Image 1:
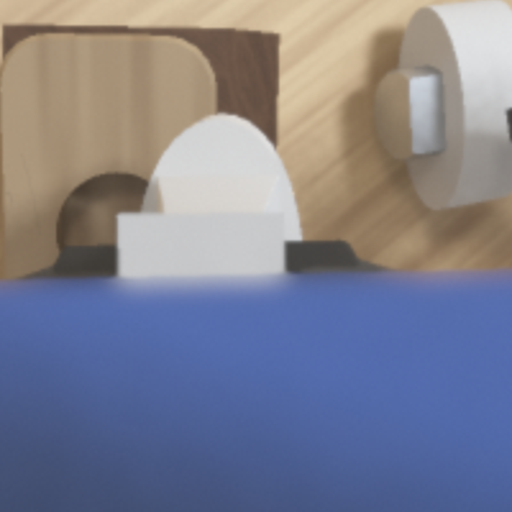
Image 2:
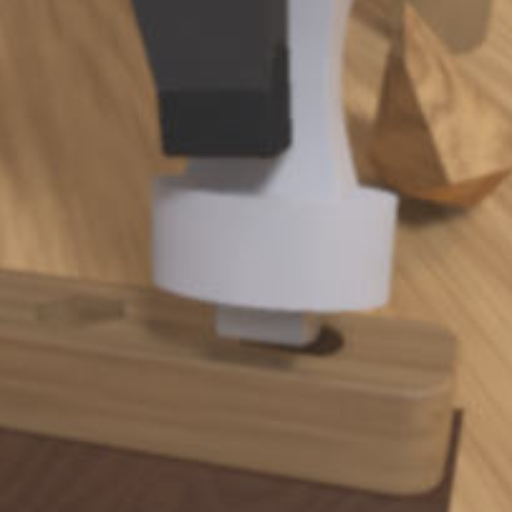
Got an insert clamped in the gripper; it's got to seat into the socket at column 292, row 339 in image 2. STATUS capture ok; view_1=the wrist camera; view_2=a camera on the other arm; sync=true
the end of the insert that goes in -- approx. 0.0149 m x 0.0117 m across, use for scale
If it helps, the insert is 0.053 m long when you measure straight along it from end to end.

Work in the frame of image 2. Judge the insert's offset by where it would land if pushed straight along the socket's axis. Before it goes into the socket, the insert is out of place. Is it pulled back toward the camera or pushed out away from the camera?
Pulled back

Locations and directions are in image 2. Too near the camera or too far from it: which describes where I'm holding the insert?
Too near the camera.

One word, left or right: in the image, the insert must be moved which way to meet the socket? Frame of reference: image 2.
right

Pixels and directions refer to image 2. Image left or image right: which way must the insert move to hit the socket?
Image right

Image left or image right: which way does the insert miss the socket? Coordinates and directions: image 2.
Image left

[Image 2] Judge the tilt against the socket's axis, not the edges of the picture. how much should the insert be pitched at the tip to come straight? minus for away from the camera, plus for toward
-3°
